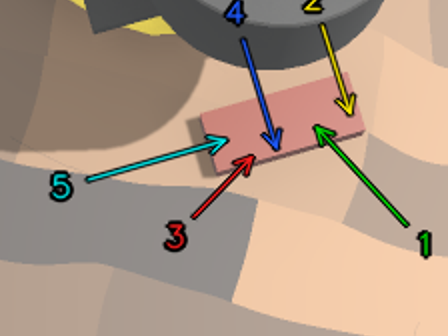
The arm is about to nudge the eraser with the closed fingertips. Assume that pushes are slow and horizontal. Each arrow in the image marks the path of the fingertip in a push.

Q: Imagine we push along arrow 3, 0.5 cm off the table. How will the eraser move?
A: It slides, and turns clockwise by about 10° (seen from above).
